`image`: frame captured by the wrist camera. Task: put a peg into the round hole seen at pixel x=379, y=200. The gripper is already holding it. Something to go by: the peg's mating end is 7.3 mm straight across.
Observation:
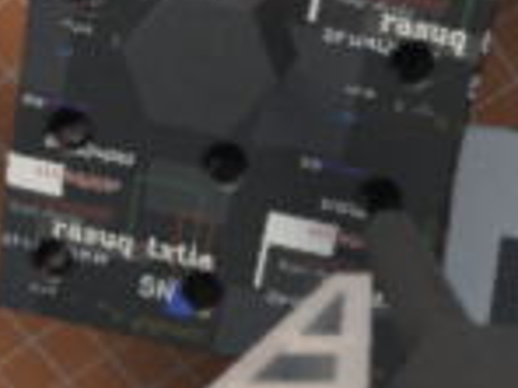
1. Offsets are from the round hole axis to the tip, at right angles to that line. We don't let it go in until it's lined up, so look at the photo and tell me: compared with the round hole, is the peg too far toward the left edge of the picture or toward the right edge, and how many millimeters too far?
Toward the right edge, 2.0 mm
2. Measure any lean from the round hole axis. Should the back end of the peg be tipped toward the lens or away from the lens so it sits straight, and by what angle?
Away from the lens, 4°
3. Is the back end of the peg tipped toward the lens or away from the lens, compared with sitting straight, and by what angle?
Toward the lens, 4°
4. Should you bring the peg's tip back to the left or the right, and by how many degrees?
The right, 9°
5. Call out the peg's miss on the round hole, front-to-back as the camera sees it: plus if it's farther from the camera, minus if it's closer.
-9.3 mm
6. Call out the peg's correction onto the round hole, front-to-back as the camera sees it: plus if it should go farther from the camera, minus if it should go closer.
+9.3 mm
